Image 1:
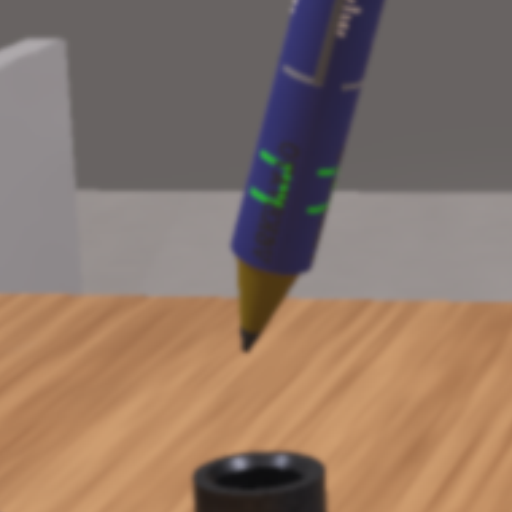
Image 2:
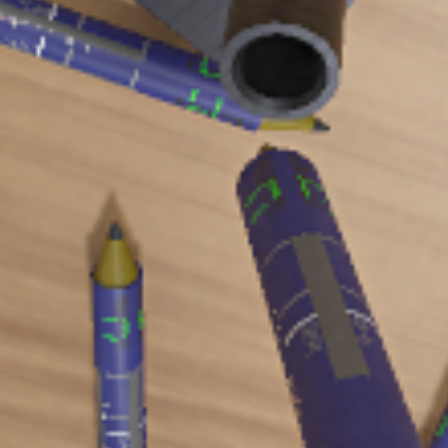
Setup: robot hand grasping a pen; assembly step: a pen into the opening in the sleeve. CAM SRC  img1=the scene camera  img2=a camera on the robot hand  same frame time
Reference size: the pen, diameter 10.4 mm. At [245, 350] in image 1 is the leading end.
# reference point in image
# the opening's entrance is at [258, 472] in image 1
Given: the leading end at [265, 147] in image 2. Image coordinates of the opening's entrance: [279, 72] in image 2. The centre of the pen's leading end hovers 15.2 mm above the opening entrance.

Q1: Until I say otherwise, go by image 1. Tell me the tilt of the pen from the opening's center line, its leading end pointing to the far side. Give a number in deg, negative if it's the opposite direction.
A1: 11
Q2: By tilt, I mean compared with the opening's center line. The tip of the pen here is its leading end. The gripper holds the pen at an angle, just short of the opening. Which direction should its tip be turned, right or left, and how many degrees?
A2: Right, 17 degrees
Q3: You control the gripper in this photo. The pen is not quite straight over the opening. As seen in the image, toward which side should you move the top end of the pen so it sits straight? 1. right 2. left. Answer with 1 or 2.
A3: 2
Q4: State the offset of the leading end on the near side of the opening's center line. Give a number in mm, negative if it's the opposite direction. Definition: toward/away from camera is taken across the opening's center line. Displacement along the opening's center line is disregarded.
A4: -1
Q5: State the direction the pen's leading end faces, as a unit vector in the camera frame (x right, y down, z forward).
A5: [-0.24, 0.93, 0.27]
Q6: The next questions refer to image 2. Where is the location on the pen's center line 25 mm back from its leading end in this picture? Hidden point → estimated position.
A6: [291, 228]
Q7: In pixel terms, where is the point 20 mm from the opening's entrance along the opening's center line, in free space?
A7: [267, 167]
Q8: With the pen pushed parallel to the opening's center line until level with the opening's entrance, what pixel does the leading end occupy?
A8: [274, 76]
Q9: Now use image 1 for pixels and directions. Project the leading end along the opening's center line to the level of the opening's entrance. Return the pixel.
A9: [252, 470]
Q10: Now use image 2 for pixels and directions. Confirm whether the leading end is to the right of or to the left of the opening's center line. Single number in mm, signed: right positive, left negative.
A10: -1
